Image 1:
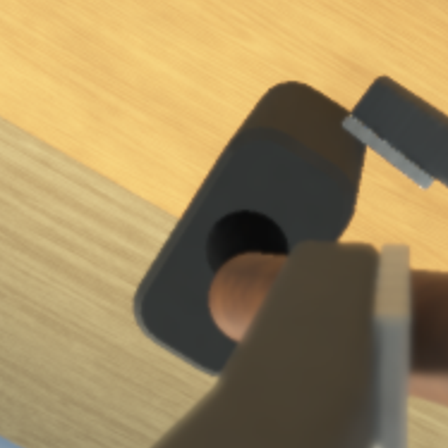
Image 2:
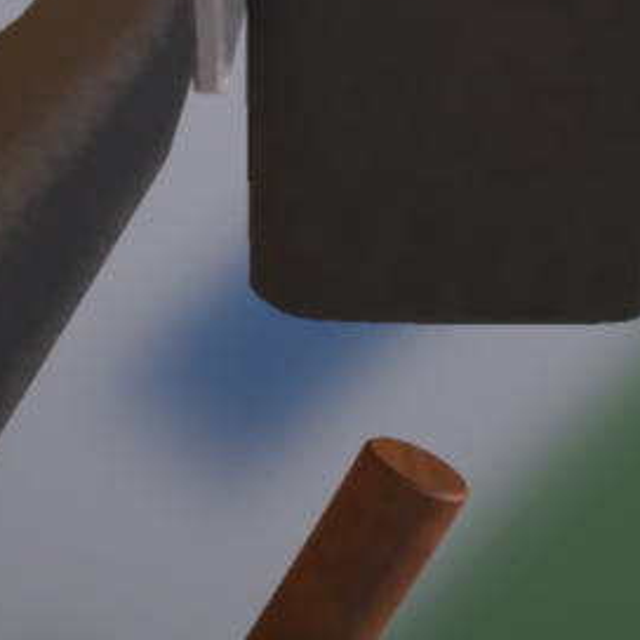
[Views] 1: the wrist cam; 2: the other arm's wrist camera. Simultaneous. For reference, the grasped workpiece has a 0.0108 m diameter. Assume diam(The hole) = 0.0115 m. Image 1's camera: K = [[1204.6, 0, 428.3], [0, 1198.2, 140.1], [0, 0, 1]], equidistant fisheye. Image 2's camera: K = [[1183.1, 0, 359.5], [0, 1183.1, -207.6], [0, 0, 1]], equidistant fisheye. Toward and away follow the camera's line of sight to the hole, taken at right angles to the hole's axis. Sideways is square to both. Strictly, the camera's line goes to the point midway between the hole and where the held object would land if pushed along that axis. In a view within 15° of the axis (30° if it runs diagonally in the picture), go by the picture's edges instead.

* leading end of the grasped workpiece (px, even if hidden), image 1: (251, 298)
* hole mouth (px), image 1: (247, 250)
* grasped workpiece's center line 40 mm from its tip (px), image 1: (390, 326)
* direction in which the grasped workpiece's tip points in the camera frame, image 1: [-0.44, 0.06, 0.89]
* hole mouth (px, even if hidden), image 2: (442, 279)
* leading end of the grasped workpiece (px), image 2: (419, 464)
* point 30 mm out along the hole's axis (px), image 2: (431, 540)
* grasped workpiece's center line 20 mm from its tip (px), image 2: (319, 625)
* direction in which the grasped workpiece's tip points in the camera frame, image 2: [0.46, -0.87, 0.15]
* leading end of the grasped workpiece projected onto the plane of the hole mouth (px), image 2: (425, 293)
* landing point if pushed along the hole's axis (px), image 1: (269, 252)
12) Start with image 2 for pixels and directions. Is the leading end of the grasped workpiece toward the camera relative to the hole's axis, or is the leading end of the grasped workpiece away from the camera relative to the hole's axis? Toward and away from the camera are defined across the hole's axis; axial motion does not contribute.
toward
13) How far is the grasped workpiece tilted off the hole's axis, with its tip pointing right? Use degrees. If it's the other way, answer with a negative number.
26
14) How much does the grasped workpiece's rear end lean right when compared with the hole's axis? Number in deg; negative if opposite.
-26
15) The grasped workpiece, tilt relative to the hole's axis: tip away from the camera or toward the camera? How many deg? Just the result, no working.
away, 15°
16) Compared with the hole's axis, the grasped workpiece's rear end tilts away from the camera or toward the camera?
toward
